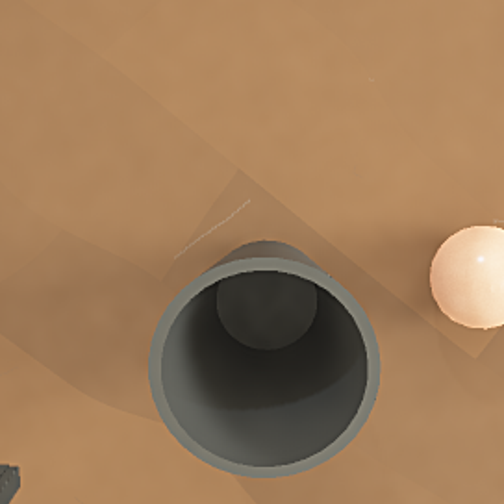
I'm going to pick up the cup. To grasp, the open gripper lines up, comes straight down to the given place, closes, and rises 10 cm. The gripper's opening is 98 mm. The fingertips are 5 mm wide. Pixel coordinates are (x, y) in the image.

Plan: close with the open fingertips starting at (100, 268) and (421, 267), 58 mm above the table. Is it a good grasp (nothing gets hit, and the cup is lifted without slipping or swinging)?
No
